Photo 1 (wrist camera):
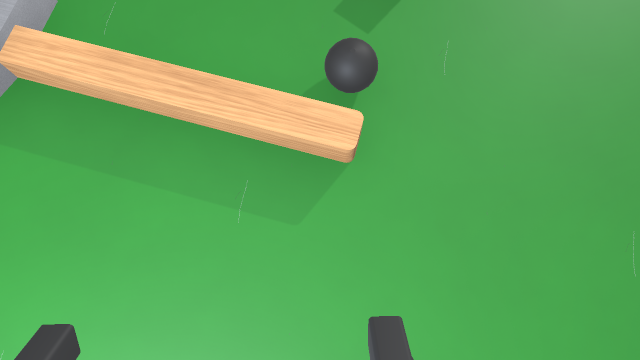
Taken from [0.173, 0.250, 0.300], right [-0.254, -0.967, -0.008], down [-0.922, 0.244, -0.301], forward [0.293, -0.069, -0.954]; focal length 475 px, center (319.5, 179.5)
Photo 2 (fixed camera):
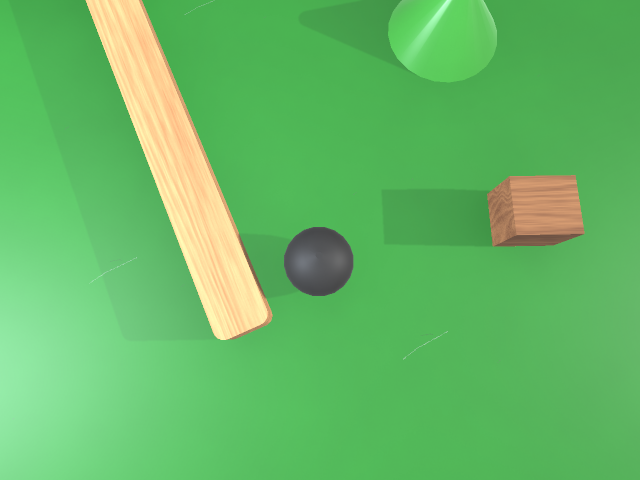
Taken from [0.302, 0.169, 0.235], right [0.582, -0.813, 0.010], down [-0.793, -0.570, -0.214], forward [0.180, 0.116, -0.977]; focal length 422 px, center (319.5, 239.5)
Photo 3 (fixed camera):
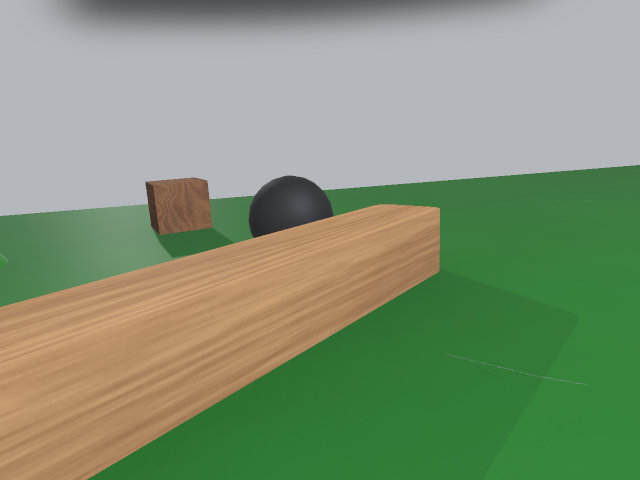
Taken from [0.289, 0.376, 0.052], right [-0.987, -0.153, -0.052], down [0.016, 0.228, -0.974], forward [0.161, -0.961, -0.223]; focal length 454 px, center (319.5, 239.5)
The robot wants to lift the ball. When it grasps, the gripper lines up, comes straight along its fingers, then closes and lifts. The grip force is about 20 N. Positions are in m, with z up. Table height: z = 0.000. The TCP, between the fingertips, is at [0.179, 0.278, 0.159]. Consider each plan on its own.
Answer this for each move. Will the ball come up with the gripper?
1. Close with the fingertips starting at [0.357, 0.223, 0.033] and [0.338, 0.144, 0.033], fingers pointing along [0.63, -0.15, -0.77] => No.
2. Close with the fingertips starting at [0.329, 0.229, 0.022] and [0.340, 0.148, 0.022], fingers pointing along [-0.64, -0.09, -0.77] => Yes.
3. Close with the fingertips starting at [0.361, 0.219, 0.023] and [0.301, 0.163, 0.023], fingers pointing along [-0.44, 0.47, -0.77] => Yes.
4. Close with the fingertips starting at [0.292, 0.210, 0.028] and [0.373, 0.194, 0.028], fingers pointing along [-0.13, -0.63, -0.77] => No.
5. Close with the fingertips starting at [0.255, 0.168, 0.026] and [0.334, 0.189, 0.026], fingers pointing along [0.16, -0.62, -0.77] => No.
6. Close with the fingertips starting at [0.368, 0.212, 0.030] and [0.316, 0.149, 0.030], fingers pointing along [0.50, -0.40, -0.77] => No.
